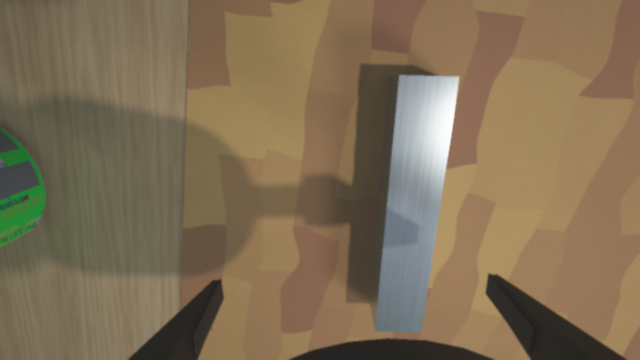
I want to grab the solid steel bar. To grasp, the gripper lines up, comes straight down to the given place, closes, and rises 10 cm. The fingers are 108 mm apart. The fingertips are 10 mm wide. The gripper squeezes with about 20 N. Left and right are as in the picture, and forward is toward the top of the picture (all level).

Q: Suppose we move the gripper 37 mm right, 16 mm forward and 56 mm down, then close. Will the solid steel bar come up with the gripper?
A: Yes.

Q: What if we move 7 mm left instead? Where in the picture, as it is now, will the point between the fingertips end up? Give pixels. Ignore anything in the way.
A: (336, 285)

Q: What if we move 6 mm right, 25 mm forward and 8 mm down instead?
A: (369, 222)

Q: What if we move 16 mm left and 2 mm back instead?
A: (315, 290)

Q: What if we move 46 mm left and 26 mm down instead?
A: (254, 252)

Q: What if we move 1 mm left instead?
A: (351, 286)

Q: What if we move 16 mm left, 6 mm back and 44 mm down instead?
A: (316, 245)

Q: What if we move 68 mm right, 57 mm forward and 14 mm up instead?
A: (580, 159)
